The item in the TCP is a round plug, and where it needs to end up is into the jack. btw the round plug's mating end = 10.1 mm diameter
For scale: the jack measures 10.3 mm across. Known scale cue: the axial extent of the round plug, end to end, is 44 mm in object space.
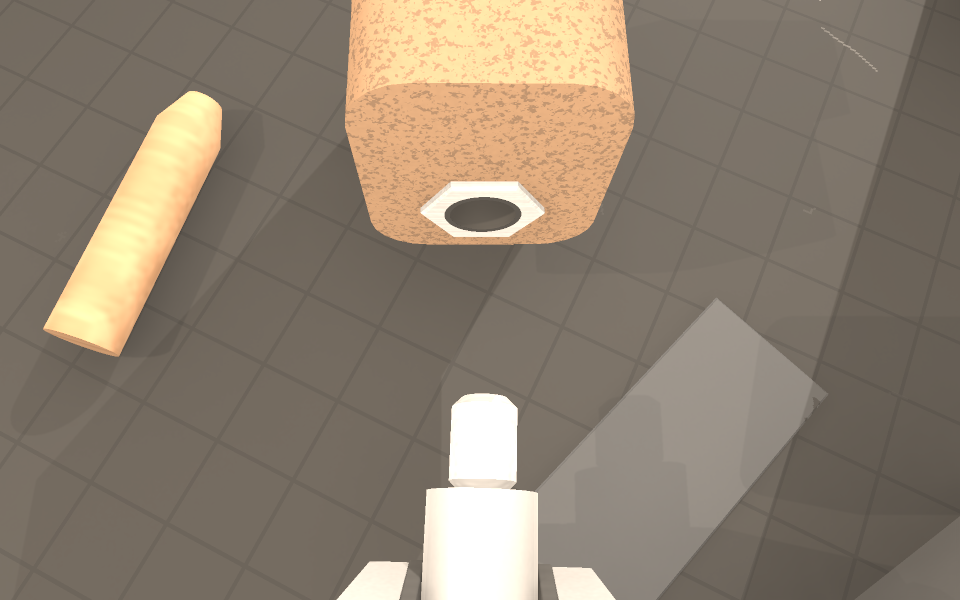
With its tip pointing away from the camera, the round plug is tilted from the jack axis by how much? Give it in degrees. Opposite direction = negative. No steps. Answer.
0
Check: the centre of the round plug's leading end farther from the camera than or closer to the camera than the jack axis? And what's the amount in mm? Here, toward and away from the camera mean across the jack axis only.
Farther, 8.3 mm
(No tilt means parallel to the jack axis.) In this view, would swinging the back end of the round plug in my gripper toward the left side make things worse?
Yes
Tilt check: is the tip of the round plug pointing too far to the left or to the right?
right
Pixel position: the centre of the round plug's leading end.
(484, 398)
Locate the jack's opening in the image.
(482, 215)
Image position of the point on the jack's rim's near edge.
(482, 199)
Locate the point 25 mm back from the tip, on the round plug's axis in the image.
(480, 572)
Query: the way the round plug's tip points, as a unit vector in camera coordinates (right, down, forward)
[0.03, -0.94, 0.33]
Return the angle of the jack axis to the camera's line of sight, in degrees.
64°
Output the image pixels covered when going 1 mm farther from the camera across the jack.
2.9
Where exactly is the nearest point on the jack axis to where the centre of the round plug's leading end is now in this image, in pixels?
(485, 386)
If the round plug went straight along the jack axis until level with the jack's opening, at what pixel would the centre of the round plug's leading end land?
(482, 237)
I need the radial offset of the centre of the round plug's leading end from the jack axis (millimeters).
8.3 mm
